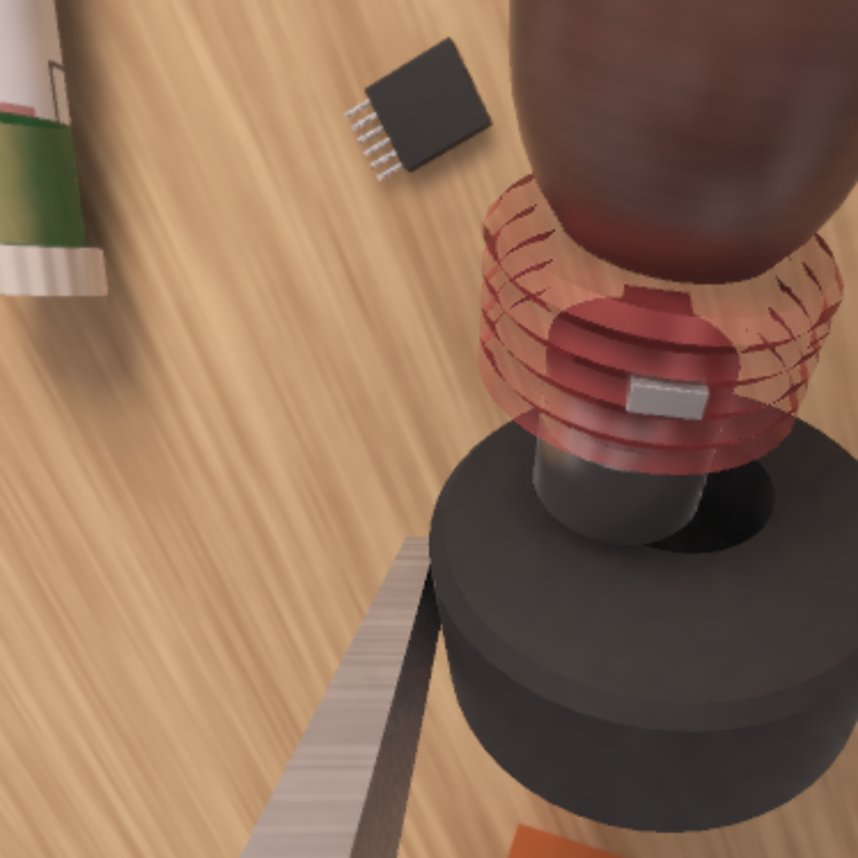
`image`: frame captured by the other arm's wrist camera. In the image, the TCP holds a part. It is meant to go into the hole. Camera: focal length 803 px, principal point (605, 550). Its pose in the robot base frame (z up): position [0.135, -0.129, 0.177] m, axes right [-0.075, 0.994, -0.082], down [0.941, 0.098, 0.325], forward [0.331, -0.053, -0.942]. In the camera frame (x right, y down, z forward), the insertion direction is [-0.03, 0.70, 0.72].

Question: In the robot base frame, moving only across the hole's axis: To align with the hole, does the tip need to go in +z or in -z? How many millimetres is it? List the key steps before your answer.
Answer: Move right ≈ 8.9 mm, along [0.00, 1.00, -0.01]
Move away from the camera ≈ 3.6 mm, along [-0.45, -0.01, -0.89]
z: 8.9 × -0.01 + 3.6 × -0.89 = -3.3 mm
Answer: 3.3 mm -z

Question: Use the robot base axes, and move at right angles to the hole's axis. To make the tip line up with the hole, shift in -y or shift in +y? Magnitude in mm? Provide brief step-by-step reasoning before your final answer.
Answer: Move right ≈ 8.9 mm, along [0.00, 1.00, -0.01]
Move away from the camera ≈ 3.6 mm, along [-0.45, -0.01, -0.89]
y: 8.9 × 1.0 + 3.6 × -0.01 = 8.9 mm
Answer: 8.9 mm +y

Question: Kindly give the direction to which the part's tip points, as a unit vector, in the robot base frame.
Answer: [0.90, -0.11, -0.42]

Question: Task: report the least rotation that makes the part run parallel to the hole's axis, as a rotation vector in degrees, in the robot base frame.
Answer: [3, 1, 6]

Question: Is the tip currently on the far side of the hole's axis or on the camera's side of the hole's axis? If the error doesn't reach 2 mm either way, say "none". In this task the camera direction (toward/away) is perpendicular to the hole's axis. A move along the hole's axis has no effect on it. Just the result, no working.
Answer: Camera's side

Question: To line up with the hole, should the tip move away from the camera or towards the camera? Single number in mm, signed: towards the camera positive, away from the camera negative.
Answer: -3.6

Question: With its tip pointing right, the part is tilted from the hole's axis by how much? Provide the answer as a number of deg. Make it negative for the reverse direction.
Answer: -7

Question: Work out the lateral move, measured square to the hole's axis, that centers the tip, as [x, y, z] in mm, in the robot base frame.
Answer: [-1.6, 8.8, -3.3]
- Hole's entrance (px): (682, 487)
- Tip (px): (615, 488)
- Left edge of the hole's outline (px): (591, 479)
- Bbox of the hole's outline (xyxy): [591, 431, 775, 553]
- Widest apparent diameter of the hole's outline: 185 px
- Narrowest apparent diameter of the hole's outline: 121 px
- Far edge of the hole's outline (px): (685, 431)
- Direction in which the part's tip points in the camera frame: [-0.15, 0.70, 0.70]
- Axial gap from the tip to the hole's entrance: 1.9 mm
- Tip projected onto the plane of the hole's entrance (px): (615, 499)
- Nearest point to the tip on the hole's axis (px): (683, 476)
